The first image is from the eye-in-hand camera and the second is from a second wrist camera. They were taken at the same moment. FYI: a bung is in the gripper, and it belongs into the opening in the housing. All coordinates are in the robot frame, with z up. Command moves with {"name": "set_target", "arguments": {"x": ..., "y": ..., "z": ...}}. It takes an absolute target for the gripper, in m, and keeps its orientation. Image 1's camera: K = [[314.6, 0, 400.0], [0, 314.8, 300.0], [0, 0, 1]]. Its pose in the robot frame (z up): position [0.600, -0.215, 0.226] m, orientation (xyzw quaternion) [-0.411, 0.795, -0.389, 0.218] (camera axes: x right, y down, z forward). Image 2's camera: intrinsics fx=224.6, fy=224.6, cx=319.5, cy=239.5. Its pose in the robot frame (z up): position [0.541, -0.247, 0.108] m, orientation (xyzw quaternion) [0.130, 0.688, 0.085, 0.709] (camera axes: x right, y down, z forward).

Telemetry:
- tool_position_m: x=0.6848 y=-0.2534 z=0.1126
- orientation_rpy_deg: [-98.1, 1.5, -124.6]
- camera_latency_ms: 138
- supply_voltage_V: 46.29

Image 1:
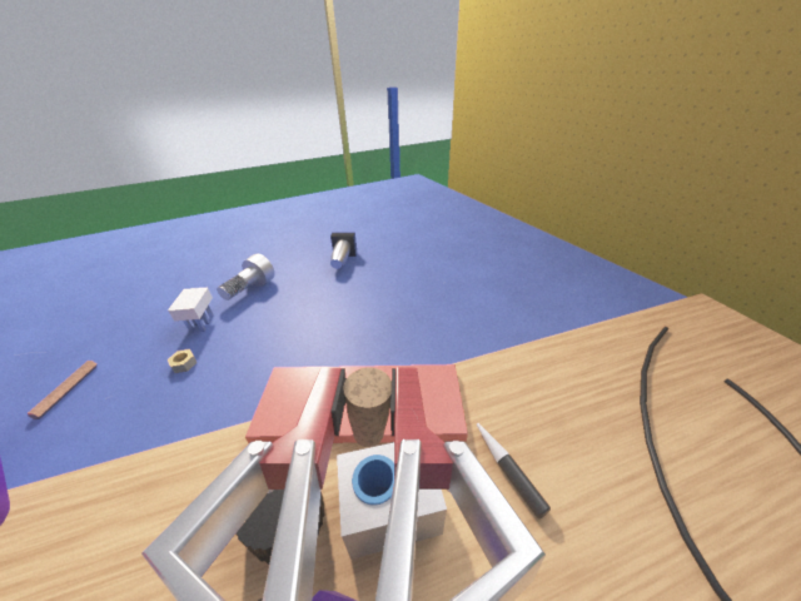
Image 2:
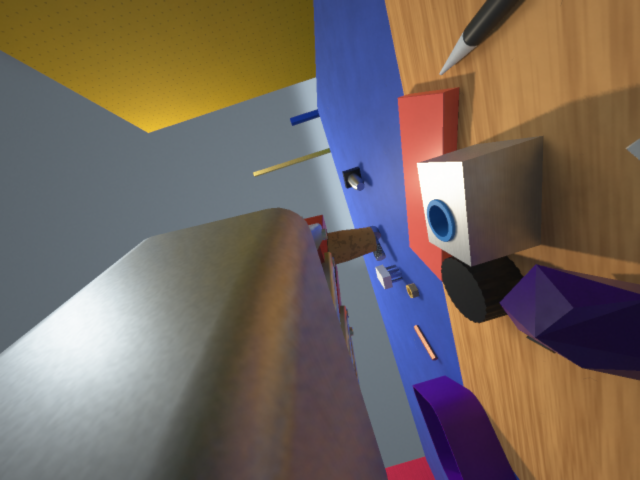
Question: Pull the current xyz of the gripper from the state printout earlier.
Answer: x=0.6848 y=-0.2534 z=0.1126
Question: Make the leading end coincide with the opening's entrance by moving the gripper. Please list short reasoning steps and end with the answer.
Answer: Now at x=0.6848 y=-0.2534 z=0.1126
Move by x=-0.0035 y=0.0017 z=-0.0402
x: 0.6848 - 0.0035 = 0.6813
y: -0.2534 + 0.0017 = -0.2517
z: 0.1126 - 0.0402 = 0.0724
So: {"name": "set_target", "arguments": {"x": 0.6813, "y": -0.2517, "z": 0.0724}}
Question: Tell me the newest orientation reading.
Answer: [-98.1, 1.5, -124.6]
